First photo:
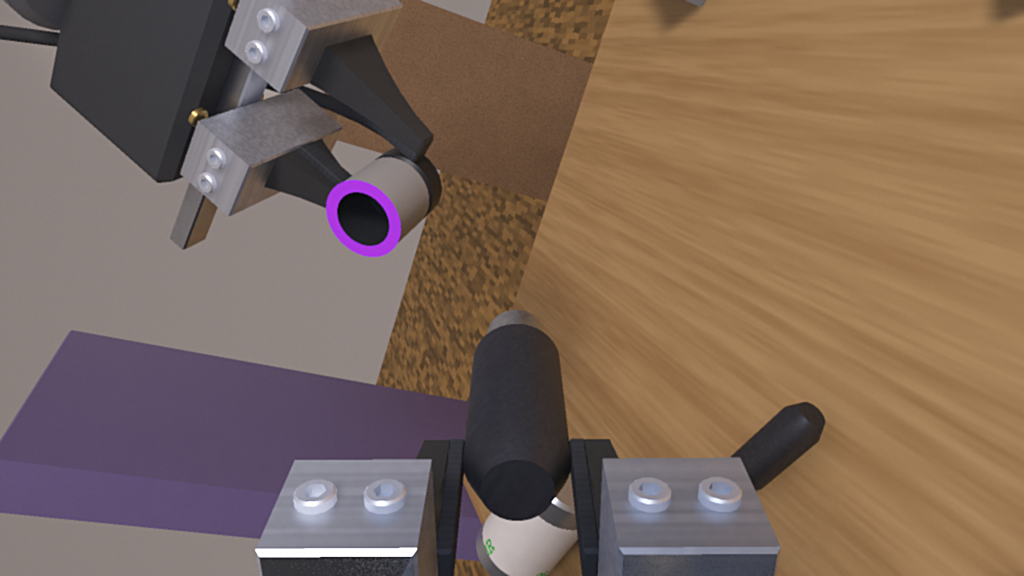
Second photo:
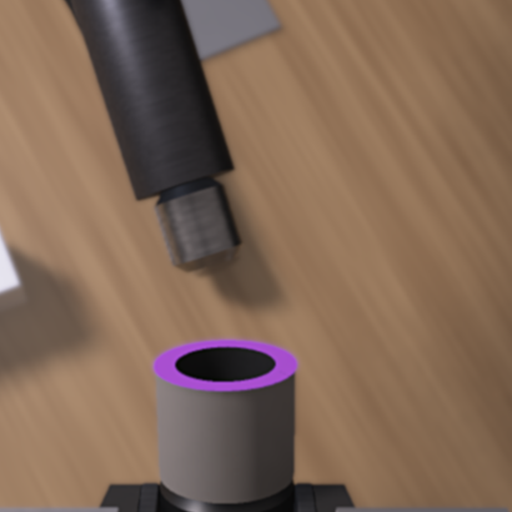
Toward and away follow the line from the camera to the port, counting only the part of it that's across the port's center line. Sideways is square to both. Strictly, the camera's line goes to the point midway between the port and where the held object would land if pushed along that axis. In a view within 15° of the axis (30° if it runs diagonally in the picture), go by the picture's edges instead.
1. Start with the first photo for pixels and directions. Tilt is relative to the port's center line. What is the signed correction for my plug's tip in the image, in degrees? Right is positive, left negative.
10°
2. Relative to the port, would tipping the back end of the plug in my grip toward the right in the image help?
No
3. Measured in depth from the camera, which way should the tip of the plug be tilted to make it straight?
Toward the camera
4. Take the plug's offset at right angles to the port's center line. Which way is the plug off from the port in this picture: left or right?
right
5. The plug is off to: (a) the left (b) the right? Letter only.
b
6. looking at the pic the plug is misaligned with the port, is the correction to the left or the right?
to the left
